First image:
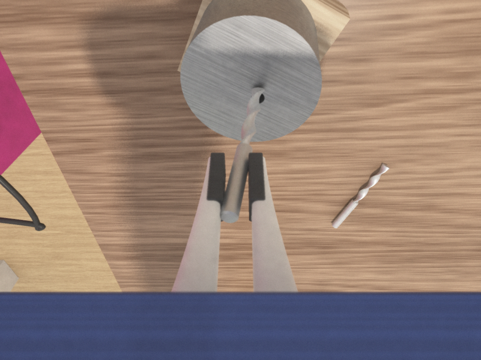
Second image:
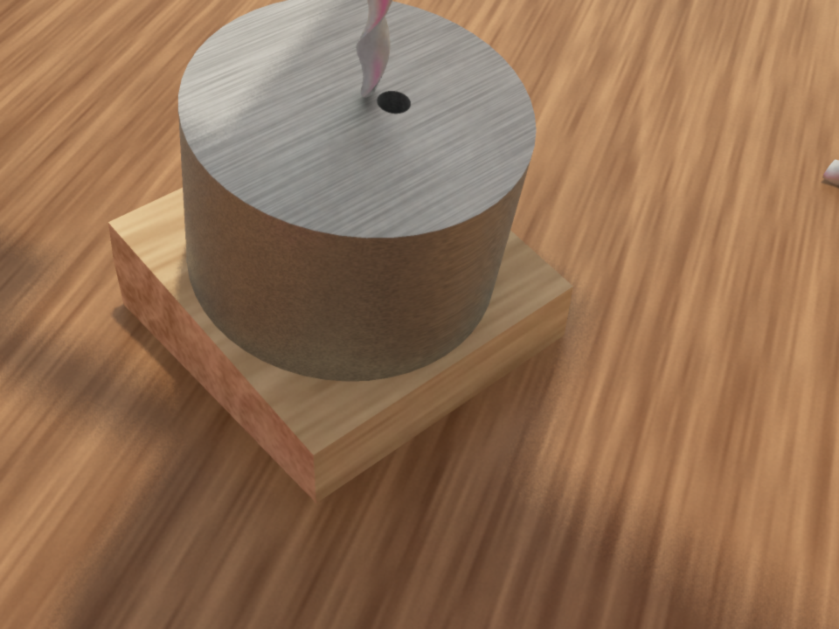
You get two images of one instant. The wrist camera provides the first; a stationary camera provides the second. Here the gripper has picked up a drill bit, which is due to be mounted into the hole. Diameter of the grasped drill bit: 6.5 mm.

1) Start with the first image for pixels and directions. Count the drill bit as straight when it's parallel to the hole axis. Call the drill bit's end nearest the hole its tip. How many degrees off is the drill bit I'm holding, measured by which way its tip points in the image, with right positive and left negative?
3°
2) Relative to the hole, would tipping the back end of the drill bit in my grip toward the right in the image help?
Yes
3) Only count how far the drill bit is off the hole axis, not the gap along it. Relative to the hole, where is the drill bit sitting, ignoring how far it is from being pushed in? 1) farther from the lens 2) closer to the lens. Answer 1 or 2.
2
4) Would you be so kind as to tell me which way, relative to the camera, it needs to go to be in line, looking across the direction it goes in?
Away from the camera
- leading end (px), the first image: (258, 90)
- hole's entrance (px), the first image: (257, 97)
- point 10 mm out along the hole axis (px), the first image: (256, 109)
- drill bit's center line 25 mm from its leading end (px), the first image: (251, 120)
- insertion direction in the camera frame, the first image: [0.10, -0.73, 0.68]
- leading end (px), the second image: (369, 86)
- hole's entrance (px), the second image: (393, 102)
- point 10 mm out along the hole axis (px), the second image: (399, 61)
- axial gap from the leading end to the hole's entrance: 0.1 cm
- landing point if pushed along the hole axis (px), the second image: (368, 92)
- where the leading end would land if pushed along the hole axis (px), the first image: (258, 88)
